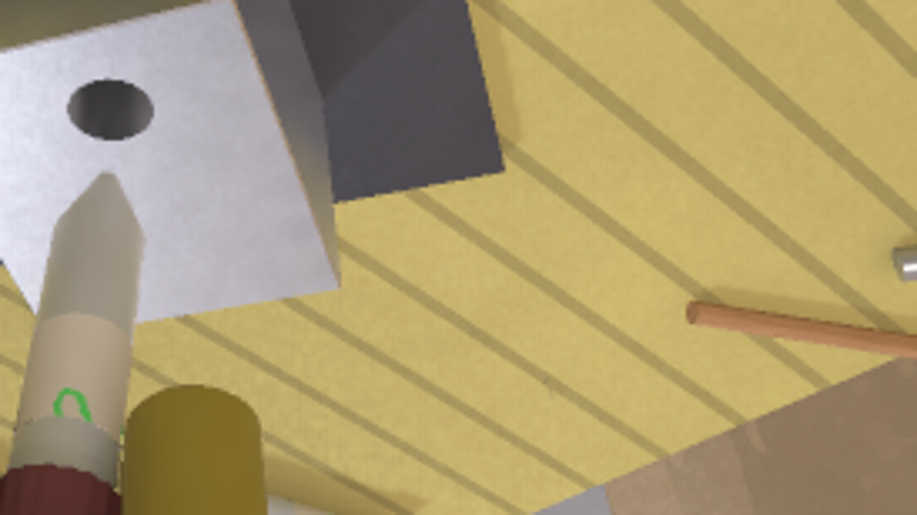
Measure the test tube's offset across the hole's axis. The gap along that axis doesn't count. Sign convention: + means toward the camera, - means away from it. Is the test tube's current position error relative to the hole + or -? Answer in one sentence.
The error is +.

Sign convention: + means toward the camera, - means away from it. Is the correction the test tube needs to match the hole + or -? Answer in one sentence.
The correction is -.

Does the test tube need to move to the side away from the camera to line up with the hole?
Yes

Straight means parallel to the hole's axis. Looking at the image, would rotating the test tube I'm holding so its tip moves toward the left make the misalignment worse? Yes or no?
No

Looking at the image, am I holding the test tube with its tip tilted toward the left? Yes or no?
No

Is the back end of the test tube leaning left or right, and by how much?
Left, 4°

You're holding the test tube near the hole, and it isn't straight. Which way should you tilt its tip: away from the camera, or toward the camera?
toward

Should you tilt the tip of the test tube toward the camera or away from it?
toward
